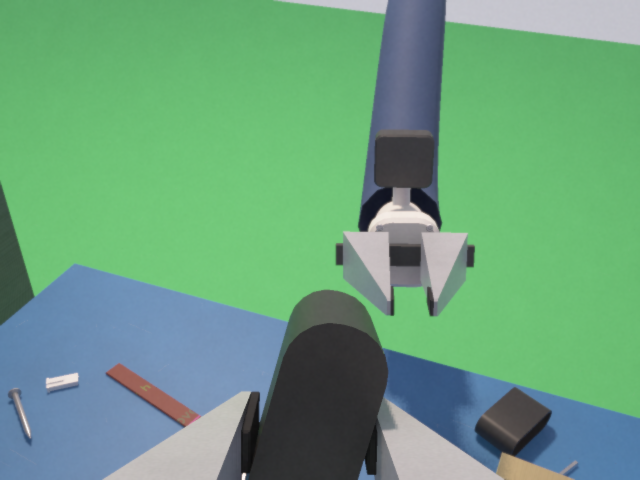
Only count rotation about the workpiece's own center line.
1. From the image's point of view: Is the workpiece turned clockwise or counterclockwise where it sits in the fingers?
Clockwise
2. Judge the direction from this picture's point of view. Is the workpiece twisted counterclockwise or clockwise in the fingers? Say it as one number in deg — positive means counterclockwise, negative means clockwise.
-15
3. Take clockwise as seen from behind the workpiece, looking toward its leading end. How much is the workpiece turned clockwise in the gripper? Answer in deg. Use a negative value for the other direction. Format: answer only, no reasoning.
15
